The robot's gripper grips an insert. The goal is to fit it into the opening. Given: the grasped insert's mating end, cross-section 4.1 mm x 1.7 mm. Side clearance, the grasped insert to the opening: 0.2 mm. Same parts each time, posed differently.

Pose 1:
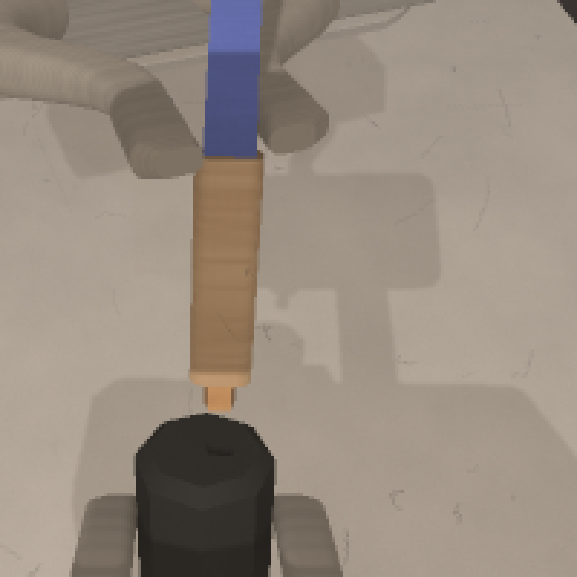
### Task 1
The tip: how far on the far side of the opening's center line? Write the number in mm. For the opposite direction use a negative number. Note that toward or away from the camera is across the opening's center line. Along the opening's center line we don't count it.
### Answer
-2.3
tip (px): (218, 407)
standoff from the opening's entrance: 9.0 mm

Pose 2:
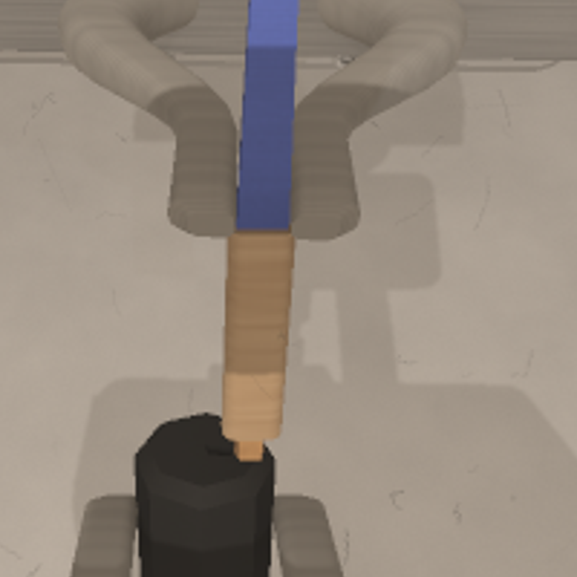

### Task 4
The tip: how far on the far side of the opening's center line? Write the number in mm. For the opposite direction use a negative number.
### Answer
-2.0
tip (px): (249, 456)
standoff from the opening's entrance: 0.8 mm

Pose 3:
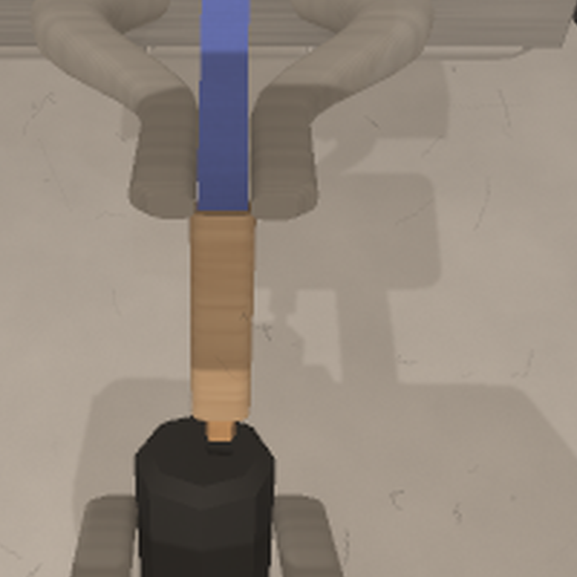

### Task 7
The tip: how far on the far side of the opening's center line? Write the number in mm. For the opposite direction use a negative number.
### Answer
0.0
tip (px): (220, 437)
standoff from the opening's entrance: 2.2 mm

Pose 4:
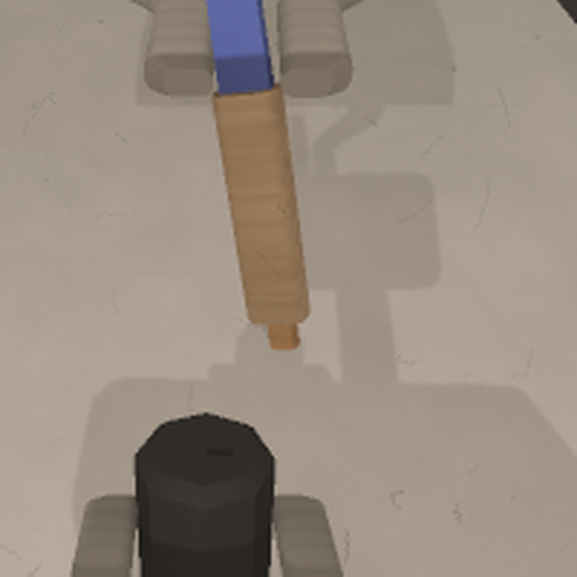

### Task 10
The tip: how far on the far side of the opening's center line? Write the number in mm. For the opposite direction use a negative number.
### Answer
+2.0
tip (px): (283, 346)
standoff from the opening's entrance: 16.2 mm

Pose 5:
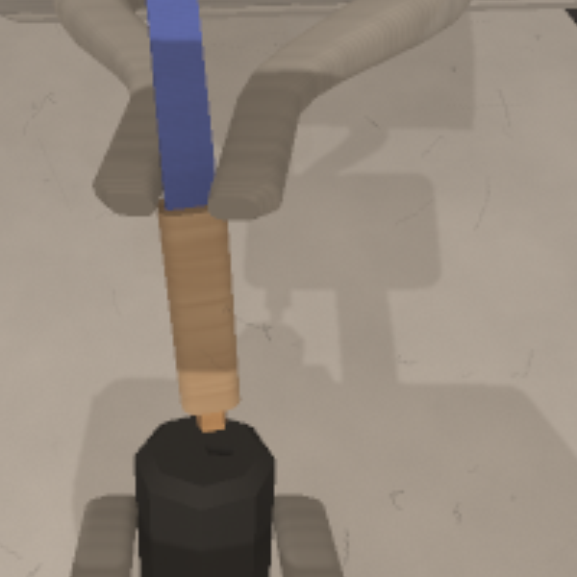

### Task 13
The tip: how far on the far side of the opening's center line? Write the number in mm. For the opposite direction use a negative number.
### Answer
-0.1
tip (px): (212, 426)
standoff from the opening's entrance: 4.2 mm

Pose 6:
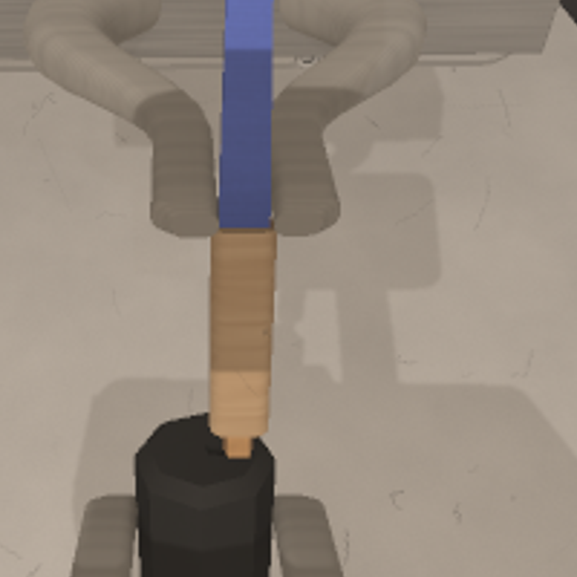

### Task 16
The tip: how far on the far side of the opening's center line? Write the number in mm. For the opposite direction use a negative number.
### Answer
-1.0
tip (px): (238, 452)
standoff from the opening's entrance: 0.5 mm
